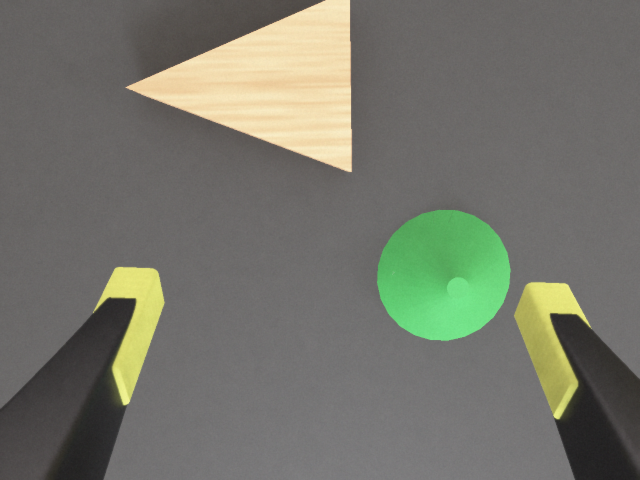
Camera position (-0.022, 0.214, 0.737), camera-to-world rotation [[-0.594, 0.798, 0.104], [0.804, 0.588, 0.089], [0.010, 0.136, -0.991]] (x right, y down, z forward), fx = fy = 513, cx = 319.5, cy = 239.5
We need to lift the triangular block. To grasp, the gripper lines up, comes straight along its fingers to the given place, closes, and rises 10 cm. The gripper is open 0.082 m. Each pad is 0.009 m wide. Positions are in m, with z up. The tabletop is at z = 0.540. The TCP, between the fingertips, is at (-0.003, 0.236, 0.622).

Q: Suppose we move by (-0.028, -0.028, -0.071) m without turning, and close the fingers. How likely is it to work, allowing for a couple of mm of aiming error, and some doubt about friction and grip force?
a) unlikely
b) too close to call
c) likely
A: b

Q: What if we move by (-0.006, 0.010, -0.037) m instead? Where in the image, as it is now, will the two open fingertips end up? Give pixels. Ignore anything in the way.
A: (237, 260) and (509, 270)

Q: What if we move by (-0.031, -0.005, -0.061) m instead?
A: (254, 166) and (494, 175)

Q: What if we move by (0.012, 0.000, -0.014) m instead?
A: (152, 309) and (469, 321)

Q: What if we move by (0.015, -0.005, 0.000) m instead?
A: (105, 325) and (459, 338)

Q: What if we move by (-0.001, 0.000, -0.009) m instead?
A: (175, 274) and (507, 286)
